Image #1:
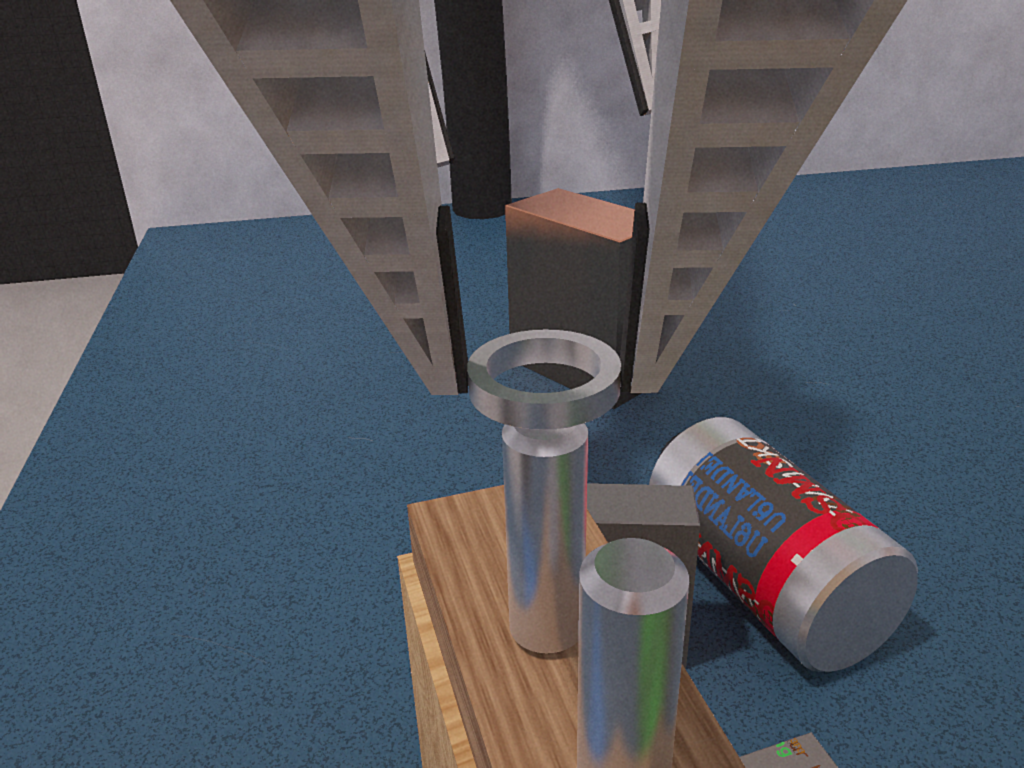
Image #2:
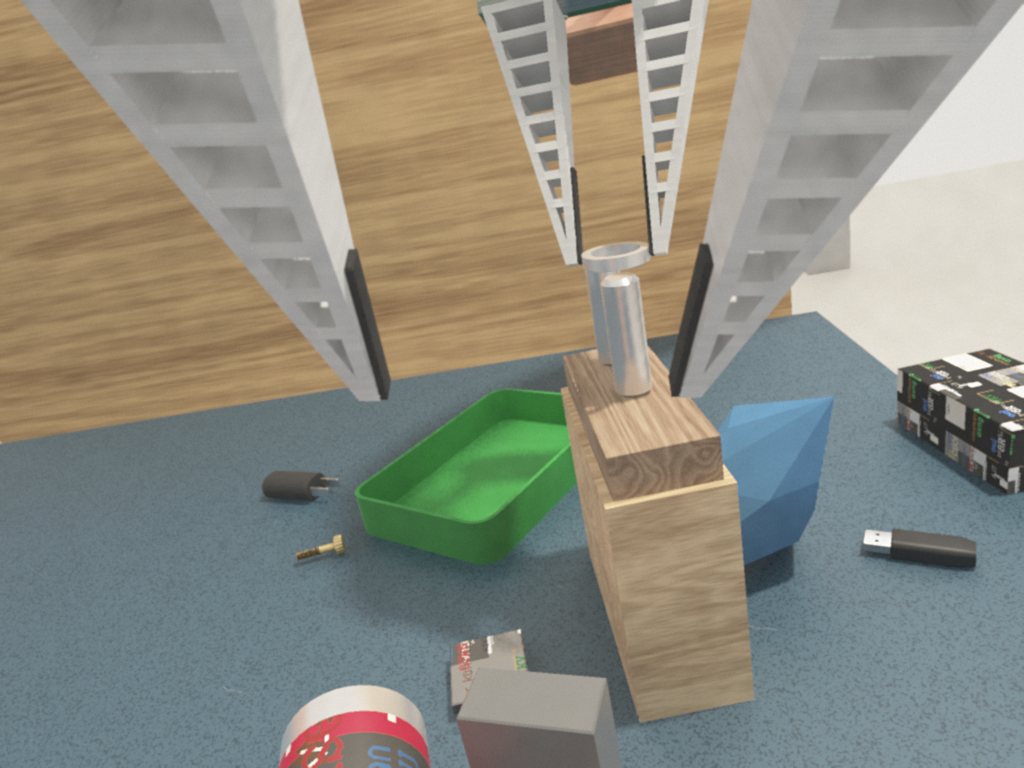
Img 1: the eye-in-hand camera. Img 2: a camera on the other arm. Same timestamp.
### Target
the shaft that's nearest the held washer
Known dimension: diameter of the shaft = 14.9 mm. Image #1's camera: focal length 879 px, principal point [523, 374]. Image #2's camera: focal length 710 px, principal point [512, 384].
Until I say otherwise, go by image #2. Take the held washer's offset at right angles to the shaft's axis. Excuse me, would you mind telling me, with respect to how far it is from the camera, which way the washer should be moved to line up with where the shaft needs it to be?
Farther from the camera
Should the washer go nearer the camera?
No
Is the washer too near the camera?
Yes
